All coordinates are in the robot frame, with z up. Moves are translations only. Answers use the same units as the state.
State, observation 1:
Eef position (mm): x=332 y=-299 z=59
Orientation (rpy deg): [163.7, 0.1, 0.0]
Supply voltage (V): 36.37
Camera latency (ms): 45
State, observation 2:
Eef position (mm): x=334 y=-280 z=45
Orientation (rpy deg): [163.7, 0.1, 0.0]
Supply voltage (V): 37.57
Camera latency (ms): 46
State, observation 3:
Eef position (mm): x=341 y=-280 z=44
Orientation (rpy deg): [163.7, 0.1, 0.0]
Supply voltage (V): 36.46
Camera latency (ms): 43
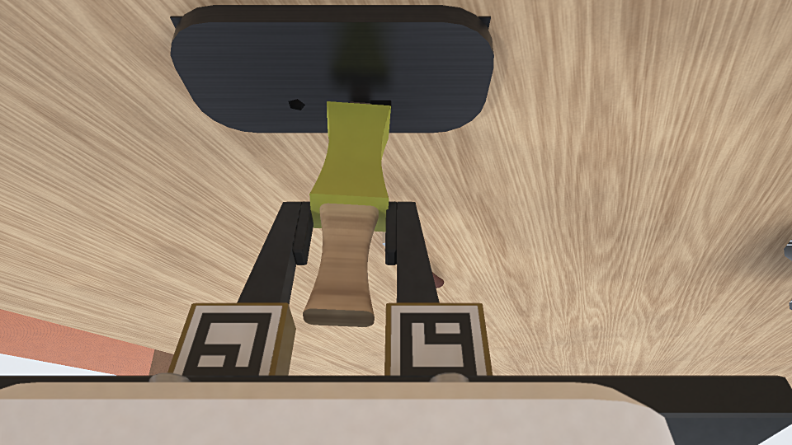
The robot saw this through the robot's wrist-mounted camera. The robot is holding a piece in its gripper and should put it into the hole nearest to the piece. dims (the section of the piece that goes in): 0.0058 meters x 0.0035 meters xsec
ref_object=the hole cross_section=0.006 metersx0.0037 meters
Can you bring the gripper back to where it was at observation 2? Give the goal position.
x=334 y=-280 z=45

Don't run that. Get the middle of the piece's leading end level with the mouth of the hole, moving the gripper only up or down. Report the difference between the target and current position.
x=0 y=0 z=-1
